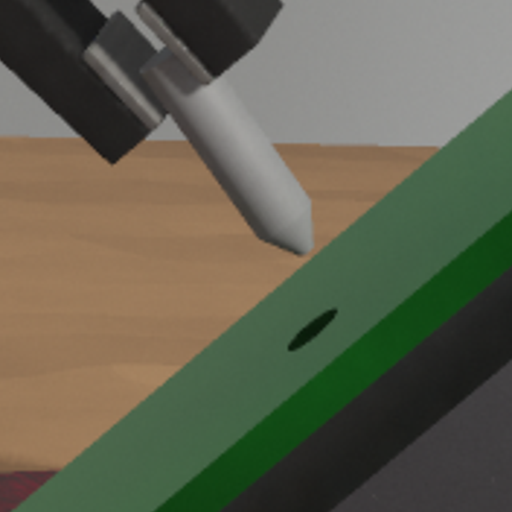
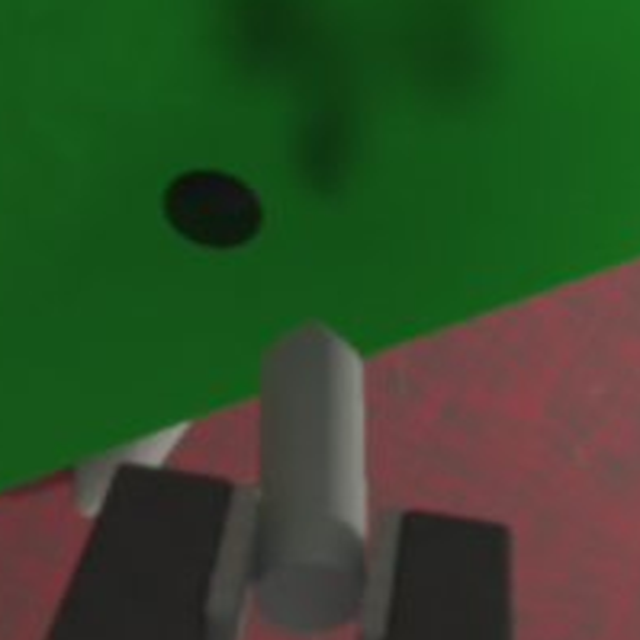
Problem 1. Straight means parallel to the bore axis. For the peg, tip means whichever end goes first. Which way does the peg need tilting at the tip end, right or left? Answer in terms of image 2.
Right

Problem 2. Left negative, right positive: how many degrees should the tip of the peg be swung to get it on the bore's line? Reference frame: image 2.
3°

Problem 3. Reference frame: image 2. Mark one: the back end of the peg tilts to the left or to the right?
right

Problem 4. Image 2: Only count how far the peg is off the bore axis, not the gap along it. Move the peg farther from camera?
No

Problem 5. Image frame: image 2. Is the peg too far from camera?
Yes

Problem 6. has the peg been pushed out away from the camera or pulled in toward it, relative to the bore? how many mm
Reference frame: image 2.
pushed out away from the camera, 3.4 mm

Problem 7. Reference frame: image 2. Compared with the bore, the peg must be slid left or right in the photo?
Left

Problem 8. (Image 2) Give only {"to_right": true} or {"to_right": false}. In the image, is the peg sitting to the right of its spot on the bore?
{"to_right": true}

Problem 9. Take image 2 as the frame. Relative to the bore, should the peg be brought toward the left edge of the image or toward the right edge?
It should be brought toward the left edge.
